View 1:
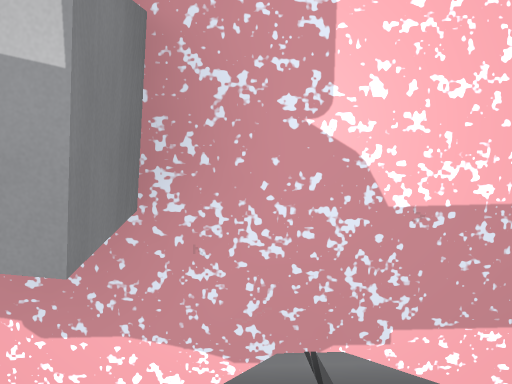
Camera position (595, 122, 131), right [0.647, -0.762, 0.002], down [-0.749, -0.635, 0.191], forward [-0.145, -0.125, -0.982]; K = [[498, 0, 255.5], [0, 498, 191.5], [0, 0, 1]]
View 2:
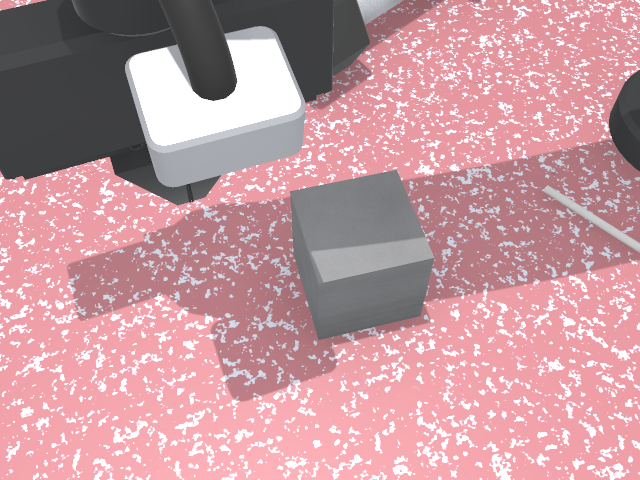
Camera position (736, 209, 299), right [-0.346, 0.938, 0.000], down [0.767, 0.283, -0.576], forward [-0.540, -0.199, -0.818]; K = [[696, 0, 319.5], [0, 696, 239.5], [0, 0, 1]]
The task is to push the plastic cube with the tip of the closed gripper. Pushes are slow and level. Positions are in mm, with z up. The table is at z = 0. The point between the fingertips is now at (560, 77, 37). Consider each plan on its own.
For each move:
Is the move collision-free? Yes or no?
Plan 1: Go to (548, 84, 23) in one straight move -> Yes
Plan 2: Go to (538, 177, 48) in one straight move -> No
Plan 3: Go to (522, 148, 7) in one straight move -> No
